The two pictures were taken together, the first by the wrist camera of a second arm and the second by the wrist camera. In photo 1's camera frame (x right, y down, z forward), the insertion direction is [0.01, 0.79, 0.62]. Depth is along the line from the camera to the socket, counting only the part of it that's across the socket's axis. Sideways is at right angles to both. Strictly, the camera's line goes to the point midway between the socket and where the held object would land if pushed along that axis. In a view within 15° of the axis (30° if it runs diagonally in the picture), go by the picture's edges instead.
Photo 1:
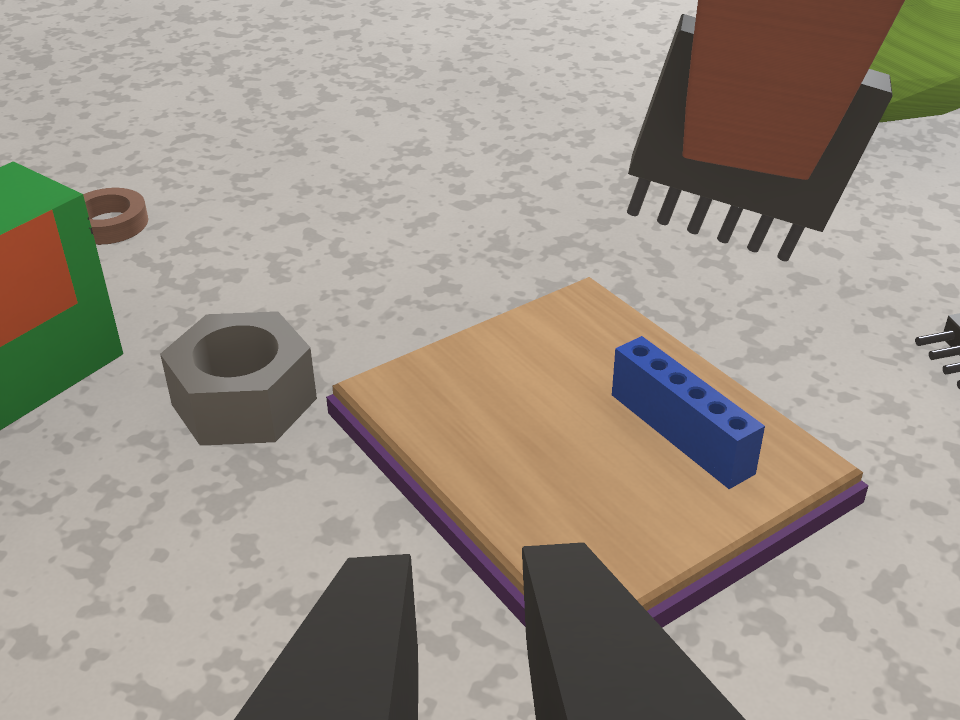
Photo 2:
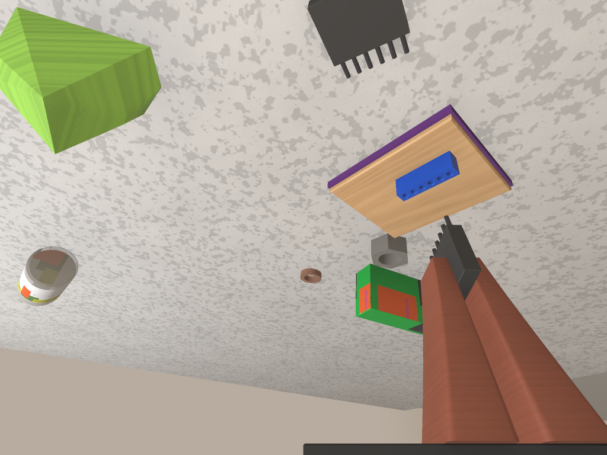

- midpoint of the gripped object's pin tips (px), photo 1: (707, 235)
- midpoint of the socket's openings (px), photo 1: (687, 385)
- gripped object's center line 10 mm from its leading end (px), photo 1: (729, 184)
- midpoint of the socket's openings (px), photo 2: (426, 185)
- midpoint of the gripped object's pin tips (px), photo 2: (438, 238)
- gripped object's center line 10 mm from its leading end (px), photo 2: (444, 253)
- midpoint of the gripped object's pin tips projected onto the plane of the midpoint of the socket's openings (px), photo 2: (430, 185)
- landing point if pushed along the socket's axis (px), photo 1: (687, 391)

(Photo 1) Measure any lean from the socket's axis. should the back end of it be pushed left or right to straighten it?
left

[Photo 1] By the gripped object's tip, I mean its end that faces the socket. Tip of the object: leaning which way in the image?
Left

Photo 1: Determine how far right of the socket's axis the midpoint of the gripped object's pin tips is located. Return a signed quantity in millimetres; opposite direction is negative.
0.2

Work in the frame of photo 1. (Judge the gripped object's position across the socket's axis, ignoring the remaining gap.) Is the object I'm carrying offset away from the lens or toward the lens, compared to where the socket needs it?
It's offset toward the lens.

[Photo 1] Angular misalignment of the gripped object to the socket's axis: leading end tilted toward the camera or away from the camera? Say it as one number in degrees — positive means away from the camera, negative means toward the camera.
3

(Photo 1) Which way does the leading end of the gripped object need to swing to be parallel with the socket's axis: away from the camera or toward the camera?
toward

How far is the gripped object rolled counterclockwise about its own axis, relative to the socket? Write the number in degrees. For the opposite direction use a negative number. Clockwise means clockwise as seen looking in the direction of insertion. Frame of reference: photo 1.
43
